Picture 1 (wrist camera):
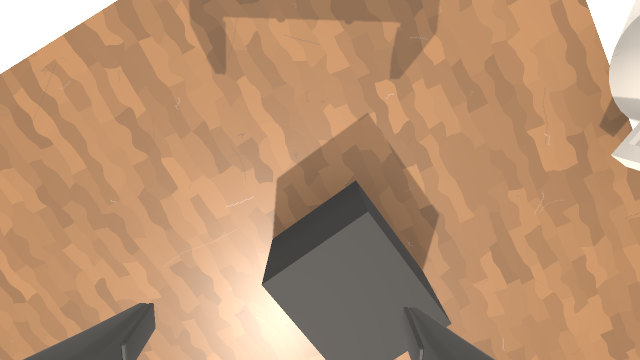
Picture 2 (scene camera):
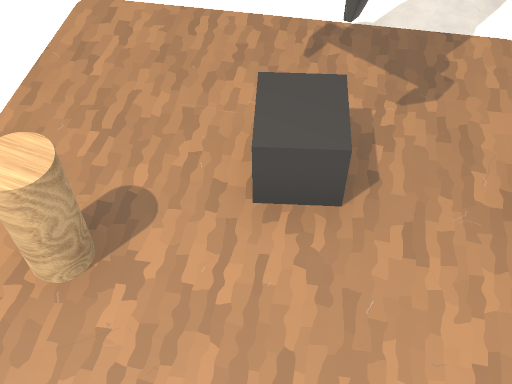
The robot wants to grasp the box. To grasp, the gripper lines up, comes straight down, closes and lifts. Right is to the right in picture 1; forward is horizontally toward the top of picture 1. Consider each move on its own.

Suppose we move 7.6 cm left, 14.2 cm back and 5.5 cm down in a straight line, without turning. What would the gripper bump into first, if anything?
Nothing

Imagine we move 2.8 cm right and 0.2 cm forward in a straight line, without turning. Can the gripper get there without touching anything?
Yes

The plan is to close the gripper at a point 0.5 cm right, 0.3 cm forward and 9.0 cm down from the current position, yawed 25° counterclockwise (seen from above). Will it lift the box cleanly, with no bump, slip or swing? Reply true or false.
false

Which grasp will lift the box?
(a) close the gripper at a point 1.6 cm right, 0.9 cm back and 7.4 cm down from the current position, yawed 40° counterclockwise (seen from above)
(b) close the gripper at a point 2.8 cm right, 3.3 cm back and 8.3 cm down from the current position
(a)

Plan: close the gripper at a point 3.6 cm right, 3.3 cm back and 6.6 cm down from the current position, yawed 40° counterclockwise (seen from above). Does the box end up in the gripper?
Yes.

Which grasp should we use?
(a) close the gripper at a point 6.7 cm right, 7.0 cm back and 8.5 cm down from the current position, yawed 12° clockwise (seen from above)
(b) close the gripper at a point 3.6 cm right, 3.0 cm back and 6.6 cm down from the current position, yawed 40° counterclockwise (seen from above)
(b)

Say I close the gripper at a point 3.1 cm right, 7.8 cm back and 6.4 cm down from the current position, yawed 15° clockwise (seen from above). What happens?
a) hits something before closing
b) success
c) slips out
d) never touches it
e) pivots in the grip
c

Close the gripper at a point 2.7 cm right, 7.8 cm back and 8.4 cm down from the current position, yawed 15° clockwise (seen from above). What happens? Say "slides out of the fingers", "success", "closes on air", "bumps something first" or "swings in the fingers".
slides out of the fingers

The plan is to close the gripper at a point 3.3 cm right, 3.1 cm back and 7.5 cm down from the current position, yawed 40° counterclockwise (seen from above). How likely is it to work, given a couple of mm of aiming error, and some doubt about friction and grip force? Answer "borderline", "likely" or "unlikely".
likely

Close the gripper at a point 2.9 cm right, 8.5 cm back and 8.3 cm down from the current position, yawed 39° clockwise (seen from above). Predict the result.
A finger catches its edge, and pushes it aside.
